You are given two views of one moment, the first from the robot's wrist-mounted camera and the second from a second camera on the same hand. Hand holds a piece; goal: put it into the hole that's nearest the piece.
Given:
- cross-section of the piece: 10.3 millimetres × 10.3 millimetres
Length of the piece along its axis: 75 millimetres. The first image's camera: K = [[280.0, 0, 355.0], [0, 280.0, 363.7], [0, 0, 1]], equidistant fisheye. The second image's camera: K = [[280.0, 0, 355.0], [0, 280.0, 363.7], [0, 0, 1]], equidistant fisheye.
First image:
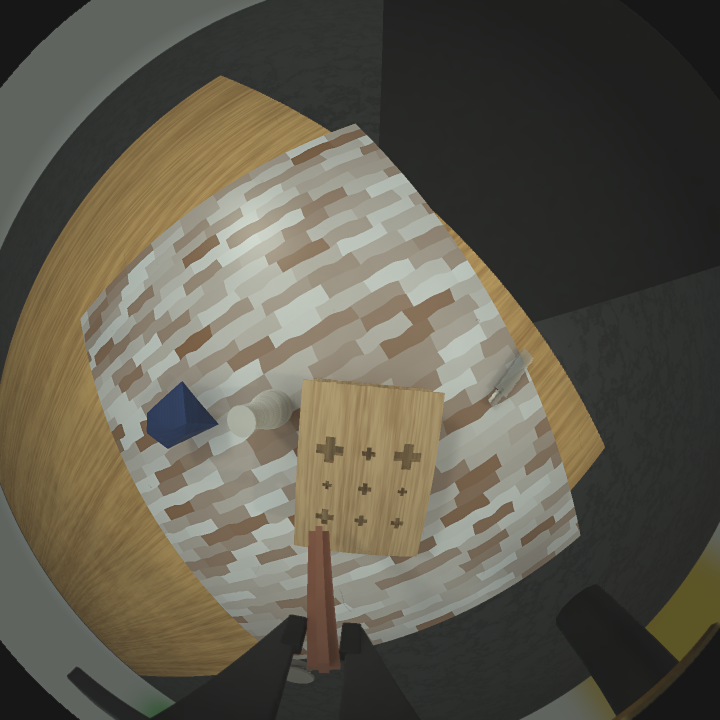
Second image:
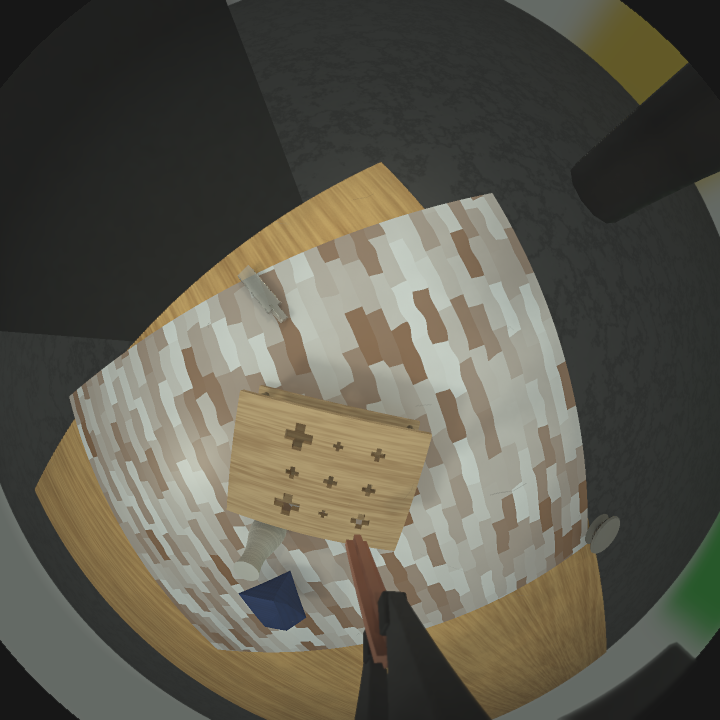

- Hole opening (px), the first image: [324, 516]
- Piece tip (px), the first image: [318, 533]
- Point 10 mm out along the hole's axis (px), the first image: [322, 525]
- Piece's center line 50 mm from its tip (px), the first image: [321, 612]
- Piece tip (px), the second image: [355, 543]
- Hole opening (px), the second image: [359, 521]
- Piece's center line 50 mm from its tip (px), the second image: [376, 606]
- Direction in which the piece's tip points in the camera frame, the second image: [-0.13, 0.13, 0.98]
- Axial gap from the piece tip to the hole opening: 21.5 mm
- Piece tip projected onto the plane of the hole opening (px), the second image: [356, 521]
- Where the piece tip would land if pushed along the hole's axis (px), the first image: [324, 513]
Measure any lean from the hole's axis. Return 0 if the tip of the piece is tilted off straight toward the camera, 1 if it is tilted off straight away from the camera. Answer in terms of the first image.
0
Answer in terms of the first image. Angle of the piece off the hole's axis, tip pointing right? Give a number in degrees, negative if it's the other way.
-11
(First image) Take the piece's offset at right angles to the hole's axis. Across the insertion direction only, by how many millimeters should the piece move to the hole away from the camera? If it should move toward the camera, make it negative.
+1.9 mm
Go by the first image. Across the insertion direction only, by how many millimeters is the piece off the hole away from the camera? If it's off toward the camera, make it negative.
-1.9 mm
